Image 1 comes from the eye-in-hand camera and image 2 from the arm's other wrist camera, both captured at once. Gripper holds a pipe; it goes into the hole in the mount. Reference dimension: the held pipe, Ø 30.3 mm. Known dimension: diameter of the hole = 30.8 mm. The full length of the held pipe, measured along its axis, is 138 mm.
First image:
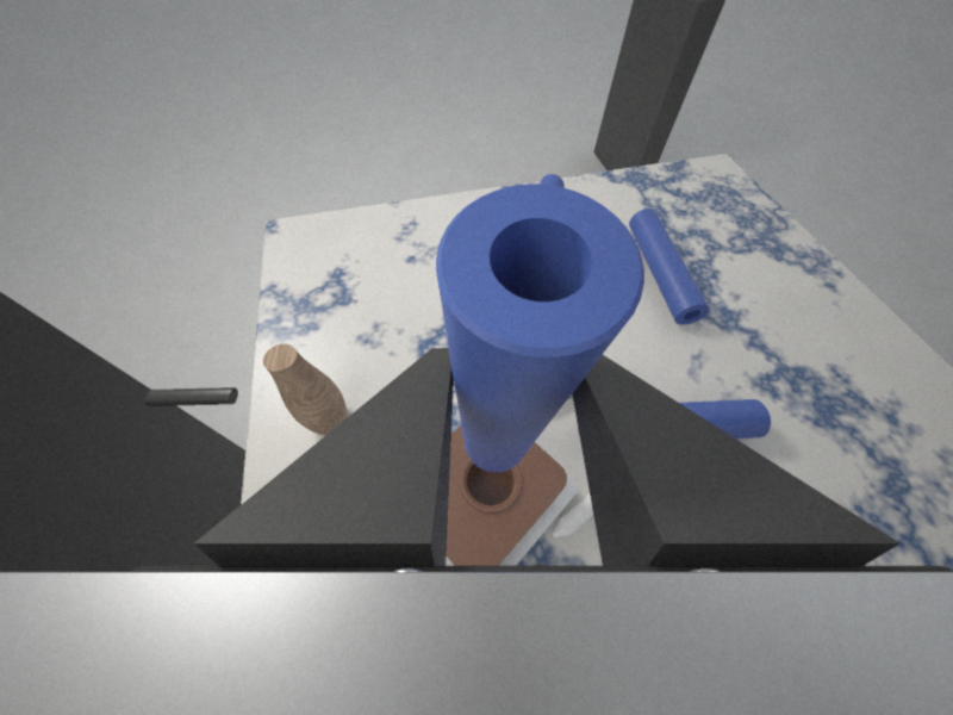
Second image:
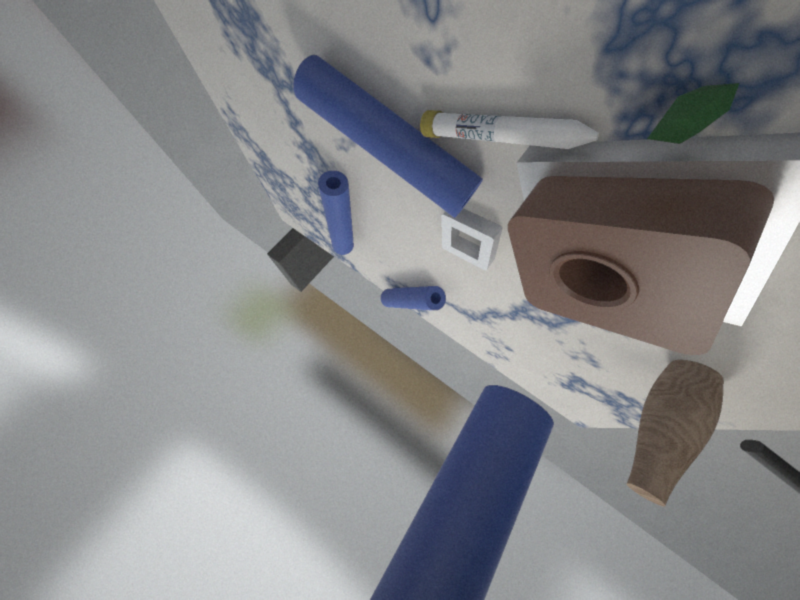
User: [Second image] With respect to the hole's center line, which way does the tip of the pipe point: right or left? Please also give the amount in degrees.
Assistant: Left, 4 degrees

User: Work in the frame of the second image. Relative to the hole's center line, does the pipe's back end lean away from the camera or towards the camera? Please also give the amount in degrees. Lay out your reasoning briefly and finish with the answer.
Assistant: If it were straight, the pipe would be seen about 77° from end-on
It's seen about 68° from end-on
Its back end leans 77 - 68 = 9° towards the camera, so its tip points away from the camera
So: Towards, 9 degrees
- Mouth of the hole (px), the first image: (490, 479)
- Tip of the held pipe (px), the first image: (495, 439)
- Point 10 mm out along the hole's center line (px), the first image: (491, 475)
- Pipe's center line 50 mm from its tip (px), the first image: (502, 412)
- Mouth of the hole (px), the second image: (589, 283)
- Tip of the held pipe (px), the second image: (516, 407)
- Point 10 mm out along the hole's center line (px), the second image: (580, 299)
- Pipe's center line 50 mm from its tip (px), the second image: (460, 526)
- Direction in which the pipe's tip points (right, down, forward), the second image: [0.56, -0.70, 0.44]
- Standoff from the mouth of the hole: 71.8 mm
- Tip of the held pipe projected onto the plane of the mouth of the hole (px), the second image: (588, 283)
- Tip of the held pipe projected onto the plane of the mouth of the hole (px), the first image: (490, 479)

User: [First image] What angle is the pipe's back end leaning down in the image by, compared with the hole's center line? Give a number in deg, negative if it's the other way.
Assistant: 10

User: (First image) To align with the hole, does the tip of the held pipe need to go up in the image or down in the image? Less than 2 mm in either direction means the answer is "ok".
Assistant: ok
